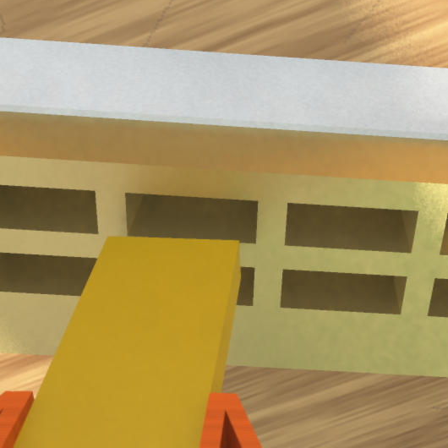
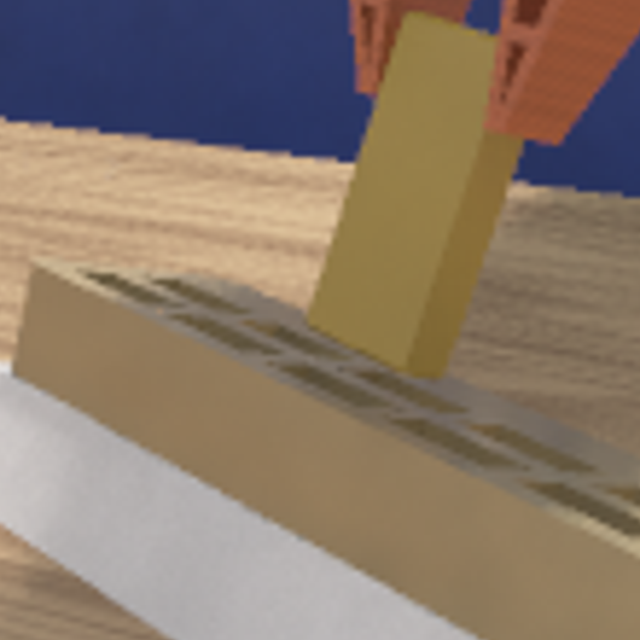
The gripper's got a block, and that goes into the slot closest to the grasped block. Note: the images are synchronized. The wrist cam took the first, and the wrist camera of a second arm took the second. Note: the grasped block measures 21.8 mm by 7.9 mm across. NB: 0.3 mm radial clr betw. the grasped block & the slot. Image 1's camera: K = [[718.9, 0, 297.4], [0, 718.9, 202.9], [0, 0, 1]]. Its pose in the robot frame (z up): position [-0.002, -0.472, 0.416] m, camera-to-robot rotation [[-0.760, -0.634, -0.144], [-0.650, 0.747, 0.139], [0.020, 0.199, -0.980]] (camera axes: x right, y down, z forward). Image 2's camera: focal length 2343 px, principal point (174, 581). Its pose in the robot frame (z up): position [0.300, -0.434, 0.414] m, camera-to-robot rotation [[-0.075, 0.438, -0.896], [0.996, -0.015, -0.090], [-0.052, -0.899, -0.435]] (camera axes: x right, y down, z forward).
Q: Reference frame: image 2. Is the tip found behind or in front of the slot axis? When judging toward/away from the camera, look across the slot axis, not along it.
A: Behind

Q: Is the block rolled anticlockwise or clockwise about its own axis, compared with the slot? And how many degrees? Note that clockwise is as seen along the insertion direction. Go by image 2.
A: Anticlockwise, 3 degrees

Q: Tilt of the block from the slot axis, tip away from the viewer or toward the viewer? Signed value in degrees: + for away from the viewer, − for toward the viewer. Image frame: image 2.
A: -1

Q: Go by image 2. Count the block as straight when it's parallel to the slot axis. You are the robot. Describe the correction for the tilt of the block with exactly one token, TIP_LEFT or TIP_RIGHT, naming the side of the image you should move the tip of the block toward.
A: TIP_RIGHT

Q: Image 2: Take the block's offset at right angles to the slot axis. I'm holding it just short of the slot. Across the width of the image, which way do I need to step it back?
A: To the left.

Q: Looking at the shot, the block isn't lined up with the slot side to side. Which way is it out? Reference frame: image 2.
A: Right

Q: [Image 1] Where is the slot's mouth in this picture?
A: (191, 218)

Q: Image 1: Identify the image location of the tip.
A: (176, 254)

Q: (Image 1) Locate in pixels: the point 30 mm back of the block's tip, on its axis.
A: (134, 391)

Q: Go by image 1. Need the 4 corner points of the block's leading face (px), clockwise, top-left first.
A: (114, 237), (235, 241), (236, 270), (119, 266)

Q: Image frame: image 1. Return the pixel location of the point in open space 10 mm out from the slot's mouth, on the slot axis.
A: (183, 250)

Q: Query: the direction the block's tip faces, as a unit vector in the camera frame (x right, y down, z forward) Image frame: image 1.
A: [0.05, -0.56, 0.83]

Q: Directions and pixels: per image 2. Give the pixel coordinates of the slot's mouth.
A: (332, 384)

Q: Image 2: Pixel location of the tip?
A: (371, 355)

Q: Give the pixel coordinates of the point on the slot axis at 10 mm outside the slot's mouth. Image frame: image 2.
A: (348, 315)

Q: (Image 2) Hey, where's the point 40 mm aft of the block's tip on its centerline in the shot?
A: (464, 76)

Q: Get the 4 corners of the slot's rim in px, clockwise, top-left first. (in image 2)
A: (262, 361), (309, 365), (404, 409), (355, 406)

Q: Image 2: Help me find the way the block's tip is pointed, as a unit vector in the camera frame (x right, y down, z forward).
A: [-0.29, 0.92, 0.25]

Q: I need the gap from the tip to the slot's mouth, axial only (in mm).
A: 5.2 mm

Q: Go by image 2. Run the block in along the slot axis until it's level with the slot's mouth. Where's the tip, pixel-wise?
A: (362, 390)

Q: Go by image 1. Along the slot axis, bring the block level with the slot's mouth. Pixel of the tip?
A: (180, 238)

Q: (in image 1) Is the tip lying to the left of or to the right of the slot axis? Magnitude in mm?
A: Left, 1.0 mm

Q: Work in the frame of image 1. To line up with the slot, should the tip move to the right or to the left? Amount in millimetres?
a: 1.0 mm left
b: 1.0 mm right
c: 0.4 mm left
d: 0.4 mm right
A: b

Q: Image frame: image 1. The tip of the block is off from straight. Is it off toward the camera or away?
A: toward

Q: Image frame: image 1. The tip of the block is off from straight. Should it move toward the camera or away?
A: away
